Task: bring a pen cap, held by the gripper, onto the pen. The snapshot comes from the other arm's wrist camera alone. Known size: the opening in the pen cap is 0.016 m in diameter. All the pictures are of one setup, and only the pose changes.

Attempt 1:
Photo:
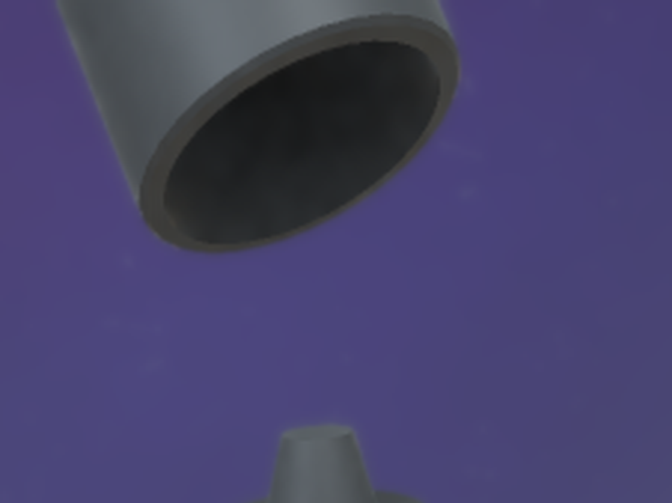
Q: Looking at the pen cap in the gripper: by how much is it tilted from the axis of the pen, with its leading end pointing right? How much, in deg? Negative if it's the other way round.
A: +19
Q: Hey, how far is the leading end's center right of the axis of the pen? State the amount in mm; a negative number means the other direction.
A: 0.0
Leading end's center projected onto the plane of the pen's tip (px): (316,433)

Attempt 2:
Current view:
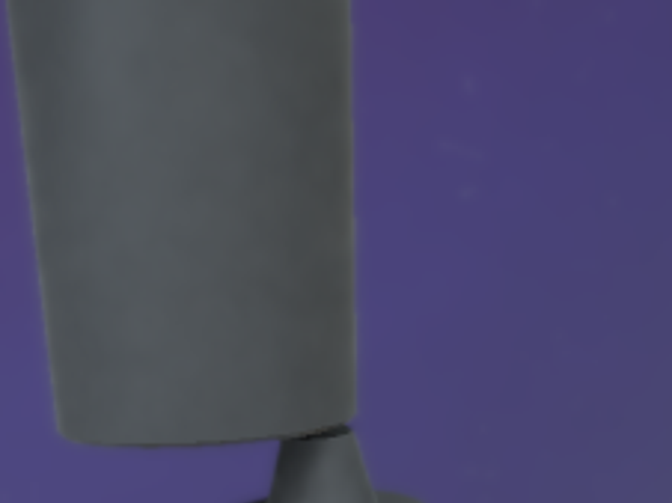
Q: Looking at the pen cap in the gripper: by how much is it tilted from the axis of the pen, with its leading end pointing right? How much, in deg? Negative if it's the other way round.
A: -2
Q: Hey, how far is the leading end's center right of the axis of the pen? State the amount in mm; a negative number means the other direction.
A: -6.6
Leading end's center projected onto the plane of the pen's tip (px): (208,434)

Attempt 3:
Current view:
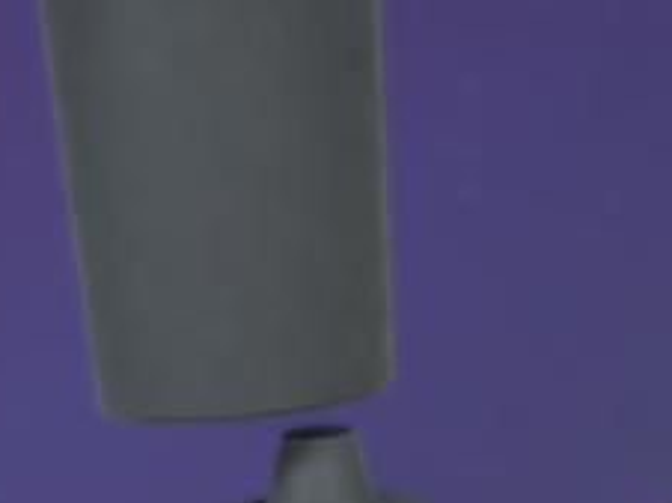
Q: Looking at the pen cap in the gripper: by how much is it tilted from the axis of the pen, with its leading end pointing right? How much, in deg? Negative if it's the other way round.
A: +1
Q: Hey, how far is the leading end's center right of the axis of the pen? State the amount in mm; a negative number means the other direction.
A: -4.2
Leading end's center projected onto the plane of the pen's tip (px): (248,424)
